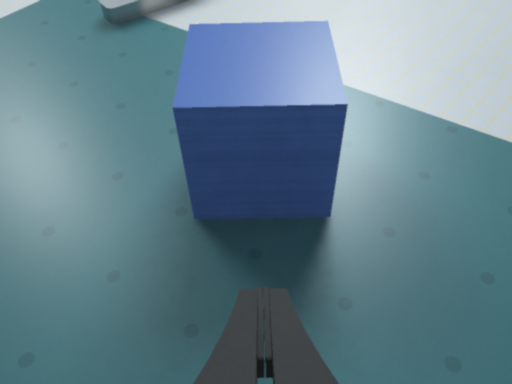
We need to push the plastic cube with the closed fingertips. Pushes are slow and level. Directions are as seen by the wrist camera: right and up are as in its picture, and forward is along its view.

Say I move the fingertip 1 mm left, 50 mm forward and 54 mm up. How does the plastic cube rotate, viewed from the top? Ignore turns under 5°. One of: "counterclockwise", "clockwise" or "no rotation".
no rotation
